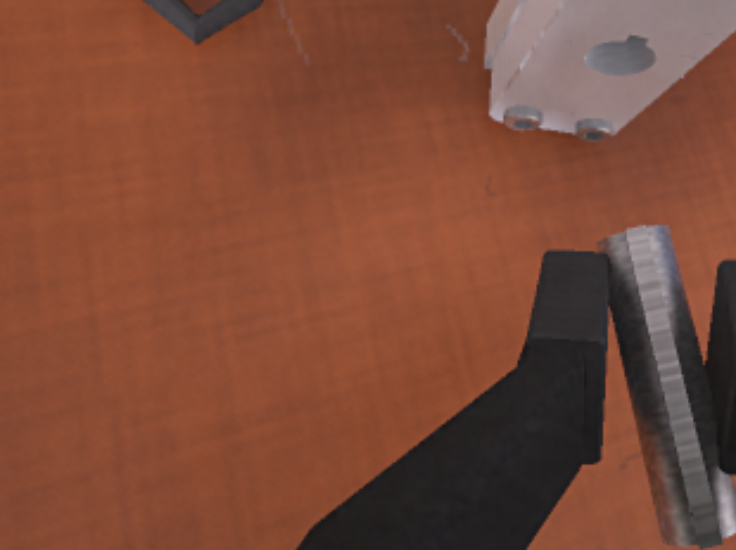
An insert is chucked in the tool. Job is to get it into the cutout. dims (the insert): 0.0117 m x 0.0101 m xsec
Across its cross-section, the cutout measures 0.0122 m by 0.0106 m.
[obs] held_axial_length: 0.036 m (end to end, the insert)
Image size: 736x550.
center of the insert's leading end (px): x=632, y=235
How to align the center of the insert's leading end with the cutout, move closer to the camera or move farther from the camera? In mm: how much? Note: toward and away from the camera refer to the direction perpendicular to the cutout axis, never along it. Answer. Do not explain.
0.7 mm closer
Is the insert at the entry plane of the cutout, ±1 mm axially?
no
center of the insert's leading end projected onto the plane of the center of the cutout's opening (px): x=630, y=61
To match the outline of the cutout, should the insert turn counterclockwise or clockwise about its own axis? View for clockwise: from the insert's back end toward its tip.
clockwise
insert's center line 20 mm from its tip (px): x=669, y=390
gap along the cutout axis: 26.3 mm
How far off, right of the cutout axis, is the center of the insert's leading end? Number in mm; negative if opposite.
+1.4
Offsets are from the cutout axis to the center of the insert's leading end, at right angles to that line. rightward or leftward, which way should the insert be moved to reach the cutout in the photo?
leftward
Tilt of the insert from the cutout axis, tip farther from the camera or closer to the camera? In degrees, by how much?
6° closer
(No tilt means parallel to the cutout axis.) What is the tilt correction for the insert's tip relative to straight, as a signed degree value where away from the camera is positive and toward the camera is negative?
+6°
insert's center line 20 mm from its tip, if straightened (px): x=634, y=394
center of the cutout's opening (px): x=620, y=59
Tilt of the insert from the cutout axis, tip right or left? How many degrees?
13° left
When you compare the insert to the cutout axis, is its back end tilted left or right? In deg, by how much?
13° right
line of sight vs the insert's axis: 83°
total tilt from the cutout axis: 14°
